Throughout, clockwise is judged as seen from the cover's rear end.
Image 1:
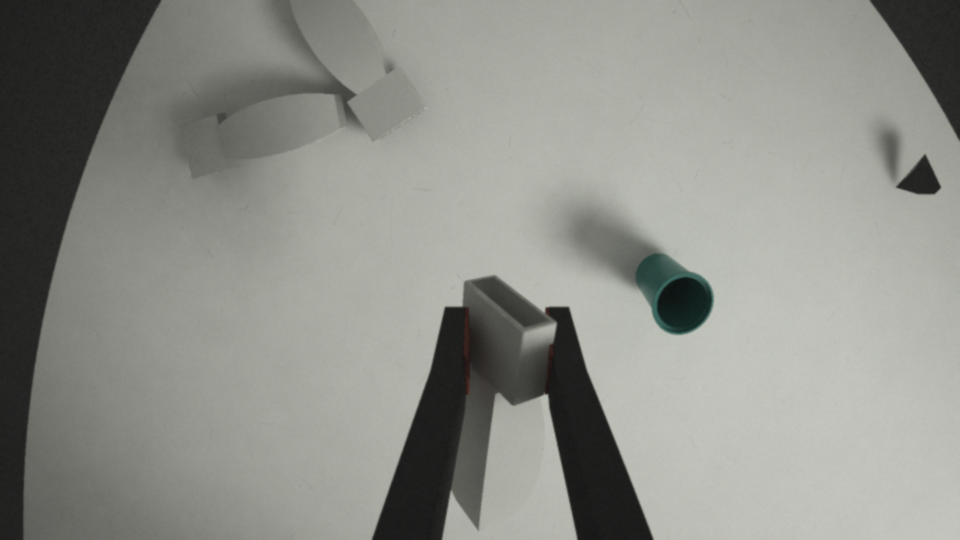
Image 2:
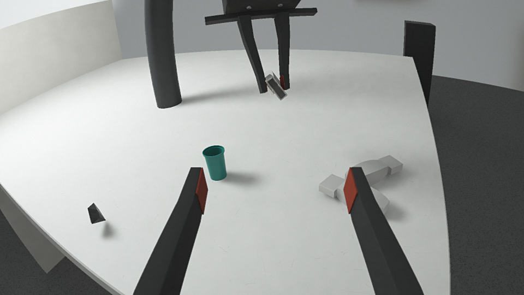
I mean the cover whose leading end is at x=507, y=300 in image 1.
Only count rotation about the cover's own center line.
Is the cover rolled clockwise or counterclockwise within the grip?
Clockwise
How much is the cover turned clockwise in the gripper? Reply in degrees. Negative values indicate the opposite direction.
32
